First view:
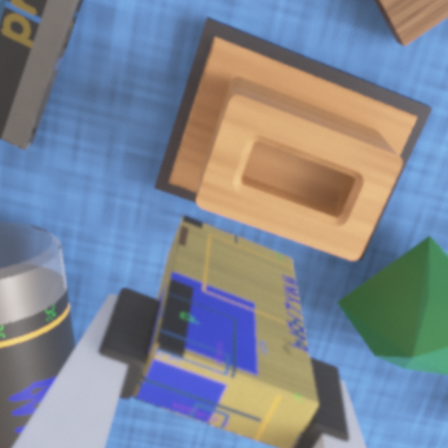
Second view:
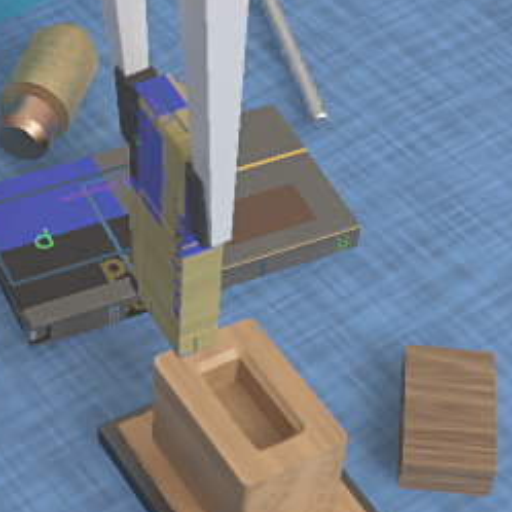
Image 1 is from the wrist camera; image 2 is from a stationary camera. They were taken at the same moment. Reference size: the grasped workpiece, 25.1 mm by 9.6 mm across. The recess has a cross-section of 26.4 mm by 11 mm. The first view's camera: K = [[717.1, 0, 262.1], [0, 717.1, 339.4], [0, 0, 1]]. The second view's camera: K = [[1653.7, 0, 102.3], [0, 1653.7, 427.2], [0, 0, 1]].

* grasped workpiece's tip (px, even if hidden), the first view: [230, 255]
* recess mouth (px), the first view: [298, 182]
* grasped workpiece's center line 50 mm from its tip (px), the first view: [226, 372]
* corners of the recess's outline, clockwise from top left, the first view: [254, 141], [358, 179], [339, 221], [239, 185]
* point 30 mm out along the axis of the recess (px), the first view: [309, 222]
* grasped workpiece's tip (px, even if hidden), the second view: [172, 315]
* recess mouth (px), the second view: [248, 398]
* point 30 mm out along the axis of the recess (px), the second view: [256, 311]
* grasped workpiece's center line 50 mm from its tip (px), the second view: [177, 147]
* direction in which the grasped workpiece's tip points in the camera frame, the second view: [0.01, 0.62, 0.79]
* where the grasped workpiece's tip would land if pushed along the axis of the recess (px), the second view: [170, 385]
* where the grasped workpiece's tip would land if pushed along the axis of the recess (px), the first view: [231, 218]
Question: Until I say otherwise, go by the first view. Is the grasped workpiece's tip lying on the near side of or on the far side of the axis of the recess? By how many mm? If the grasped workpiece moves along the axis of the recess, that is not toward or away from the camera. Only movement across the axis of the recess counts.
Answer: far side, 7.2 mm
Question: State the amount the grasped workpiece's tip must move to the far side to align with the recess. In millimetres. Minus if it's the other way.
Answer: -7.2
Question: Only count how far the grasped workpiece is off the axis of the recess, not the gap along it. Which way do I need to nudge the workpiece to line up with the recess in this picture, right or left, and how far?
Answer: Right, 17.1 mm
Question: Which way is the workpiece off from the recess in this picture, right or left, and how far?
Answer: Left, 17.1 mm
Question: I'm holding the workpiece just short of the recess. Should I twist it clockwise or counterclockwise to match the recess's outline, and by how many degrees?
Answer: Counterclockwise, 3 degrees.
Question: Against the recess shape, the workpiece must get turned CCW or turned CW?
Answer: CCW
